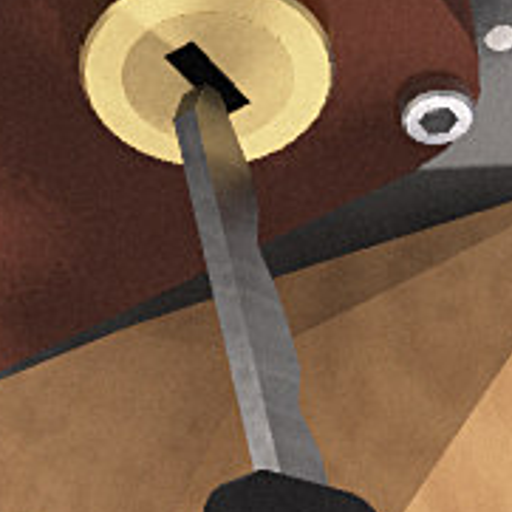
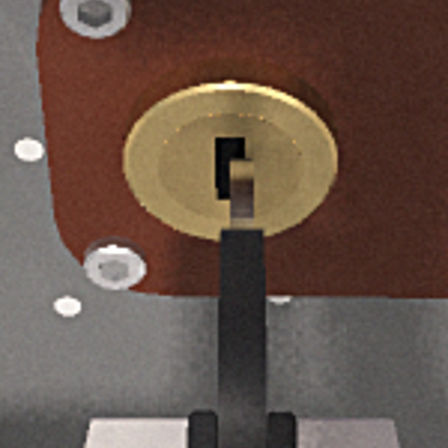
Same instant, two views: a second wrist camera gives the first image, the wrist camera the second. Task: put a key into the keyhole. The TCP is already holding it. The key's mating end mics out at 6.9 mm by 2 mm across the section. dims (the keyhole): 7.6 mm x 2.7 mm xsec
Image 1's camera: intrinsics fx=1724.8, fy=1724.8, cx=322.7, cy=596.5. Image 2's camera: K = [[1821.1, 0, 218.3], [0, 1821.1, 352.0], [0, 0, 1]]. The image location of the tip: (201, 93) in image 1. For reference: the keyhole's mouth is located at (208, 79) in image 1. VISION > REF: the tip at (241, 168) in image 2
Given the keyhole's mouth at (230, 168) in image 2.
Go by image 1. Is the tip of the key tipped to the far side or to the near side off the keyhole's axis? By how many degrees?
16 degrees to the near side
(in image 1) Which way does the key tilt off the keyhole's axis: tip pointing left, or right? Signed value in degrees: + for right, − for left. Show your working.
Tip at (201, 93)
30 mm back along its center line: (289, 466)
If it were straight, that would be at (212, 420)
The difference has a component of 78.0 px right
At about 14.49 px/mm, that's 78.0 / 14.49 = 5.4 mm
Its tail end leans asin(5.4 / 30) = 10° that way, so its tip points left
So: -10
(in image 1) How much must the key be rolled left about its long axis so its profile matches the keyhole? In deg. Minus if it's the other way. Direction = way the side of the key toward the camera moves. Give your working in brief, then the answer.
Across its tip, its midline runs from (190, 98) to (211, 87)
Matched to the keyhole, that would run from (190, 98) to (211, 87)
So it's rolled about 0°
So: 0
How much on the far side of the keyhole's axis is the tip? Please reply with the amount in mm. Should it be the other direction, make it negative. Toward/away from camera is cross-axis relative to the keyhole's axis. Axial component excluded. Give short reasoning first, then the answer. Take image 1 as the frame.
Image 1: tip at (201, 93), keyhole at (208, 79)
Image 2: tip at (241, 168), keyhole at (230, 168)
Let g be the gap along the axis, d the offset away from image 1's camera, and s the offset to the right in image 1
s ≈ -0.6 mm
In image 1 it looks 1.0 mm out along the axis: 0.69 g + 0.72 d = 1.0
In image 2 it looks 0.0 mm out along the axis: 0.68 g - 0.61 d - 0.4 s = 0.0
Solving: g = 0.5 mm, d = 0.9 mm
So: 0.9
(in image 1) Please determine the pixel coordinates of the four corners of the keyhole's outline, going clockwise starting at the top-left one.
(163, 55), (192, 39), (251, 102), (223, 117)
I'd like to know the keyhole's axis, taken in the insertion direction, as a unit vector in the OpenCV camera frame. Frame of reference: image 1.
[-0.06, -0.87, 0.49]
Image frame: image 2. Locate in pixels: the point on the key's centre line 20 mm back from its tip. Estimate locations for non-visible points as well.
(241, 272)
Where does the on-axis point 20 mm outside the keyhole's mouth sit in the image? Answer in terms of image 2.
(227, 337)
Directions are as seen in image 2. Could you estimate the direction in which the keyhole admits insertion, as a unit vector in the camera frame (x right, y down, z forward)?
[0.02, -0.75, 0.66]
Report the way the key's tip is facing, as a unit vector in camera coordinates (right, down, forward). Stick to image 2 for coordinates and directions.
[0.01, -0.50, 0.87]
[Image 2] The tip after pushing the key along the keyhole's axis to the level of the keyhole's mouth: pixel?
(241, 164)
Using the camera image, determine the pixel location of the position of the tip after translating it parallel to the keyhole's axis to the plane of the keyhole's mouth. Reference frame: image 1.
(200, 88)
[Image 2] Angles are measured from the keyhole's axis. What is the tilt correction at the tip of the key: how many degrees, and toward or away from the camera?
19° toward the camera
